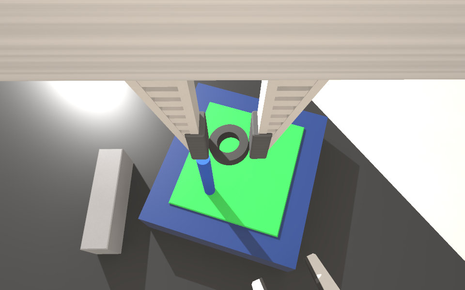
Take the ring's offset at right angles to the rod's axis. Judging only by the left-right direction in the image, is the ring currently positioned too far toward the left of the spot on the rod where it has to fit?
No

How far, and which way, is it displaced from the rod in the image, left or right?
14.1 mm right

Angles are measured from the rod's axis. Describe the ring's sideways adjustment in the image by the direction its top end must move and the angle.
Right, 9°

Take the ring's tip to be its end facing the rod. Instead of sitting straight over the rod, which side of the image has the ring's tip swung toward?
Right

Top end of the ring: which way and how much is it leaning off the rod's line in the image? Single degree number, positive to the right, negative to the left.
-9°
